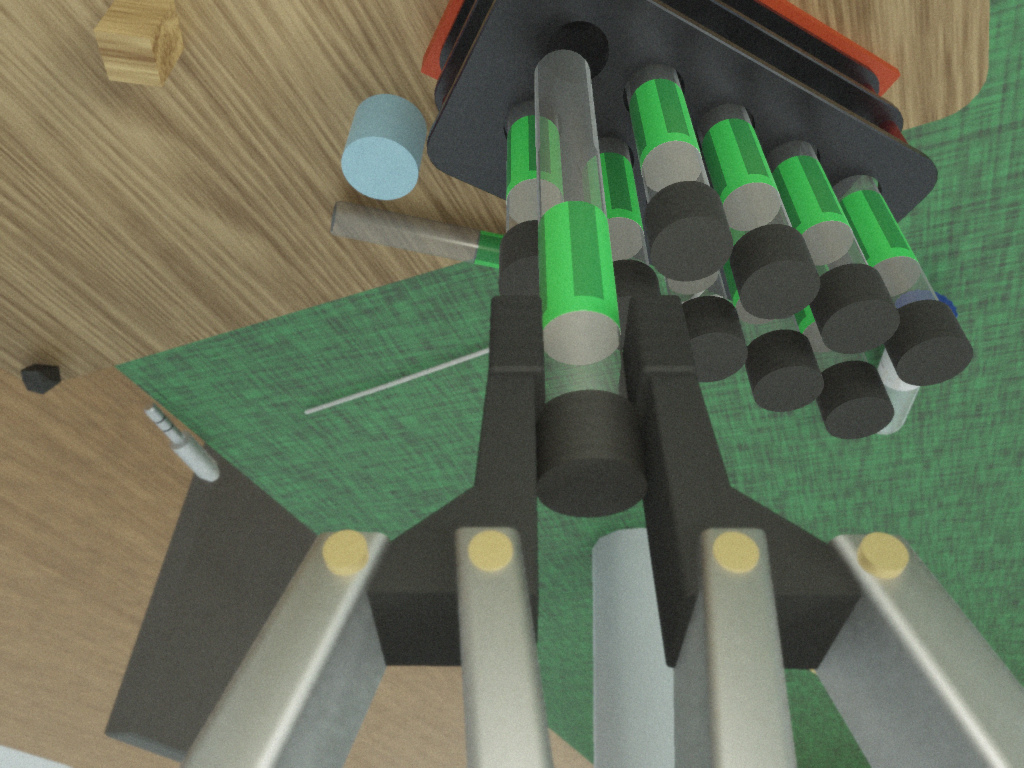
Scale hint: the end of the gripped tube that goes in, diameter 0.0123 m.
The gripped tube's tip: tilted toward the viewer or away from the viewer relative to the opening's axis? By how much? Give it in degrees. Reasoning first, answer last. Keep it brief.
Tip at (561, 74)
50 mm back along its center line: (572, 220)
If it were straight, that would be at (572, 207)
The difference has a component of 12.9 px away from the viewer
At about 4.72 px/mm, that's 12.9 / 4.72 = 2.7 mm
Its tail end leans asin(2.7 / 50) = 3° that way, so its tip points toward the viewer
So: 3 degrees toward
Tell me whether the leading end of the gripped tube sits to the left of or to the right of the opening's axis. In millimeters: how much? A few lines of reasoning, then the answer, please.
Tip at (561, 74), opening at (577, 53)
Gap along the axis ≈ 7.7 mm
Pushed straight in, it lands at (560, 58)
Its miss has a component of 17.3 px to the left
Scale that way ≈ 4.5 px/mm
Offset = 17.3 / 4.5 = 3.8 mm
So: 3.8 mm left
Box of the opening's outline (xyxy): [546, 21, 609, 83]
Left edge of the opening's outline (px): (546, 57)
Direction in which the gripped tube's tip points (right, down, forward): [0.01, -0.77, 0.64]
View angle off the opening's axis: 25 degrees
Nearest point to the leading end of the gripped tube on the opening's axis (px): (579, 68)
